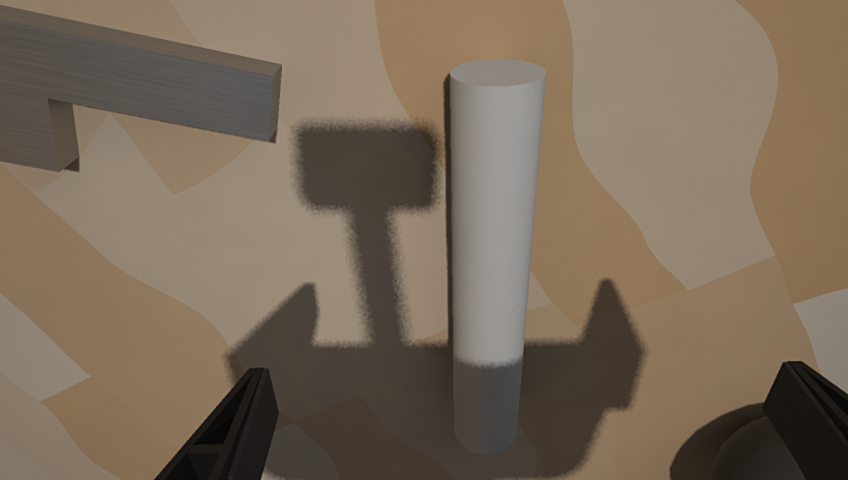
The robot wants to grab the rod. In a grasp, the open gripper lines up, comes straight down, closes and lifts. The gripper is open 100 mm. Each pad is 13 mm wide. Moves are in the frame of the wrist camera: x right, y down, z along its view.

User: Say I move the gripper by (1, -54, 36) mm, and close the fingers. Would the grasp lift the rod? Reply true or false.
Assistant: false

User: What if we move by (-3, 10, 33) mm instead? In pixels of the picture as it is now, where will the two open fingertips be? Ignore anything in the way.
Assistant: (298, 396) and (681, 391)

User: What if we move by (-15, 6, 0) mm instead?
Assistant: (197, 422) and (694, 417)

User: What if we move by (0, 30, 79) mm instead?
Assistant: (336, 416) and (626, 413)

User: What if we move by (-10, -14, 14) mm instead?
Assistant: (248, 314) and (688, 308)
